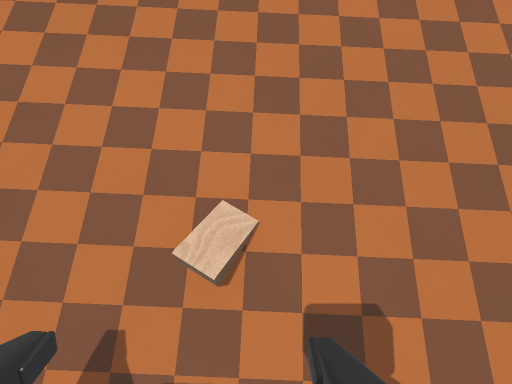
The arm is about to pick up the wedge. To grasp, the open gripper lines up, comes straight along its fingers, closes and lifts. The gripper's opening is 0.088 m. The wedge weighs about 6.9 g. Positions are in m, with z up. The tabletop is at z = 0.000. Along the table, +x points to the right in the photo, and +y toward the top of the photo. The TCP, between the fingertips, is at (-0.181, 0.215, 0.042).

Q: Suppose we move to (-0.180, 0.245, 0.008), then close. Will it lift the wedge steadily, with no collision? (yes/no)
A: no
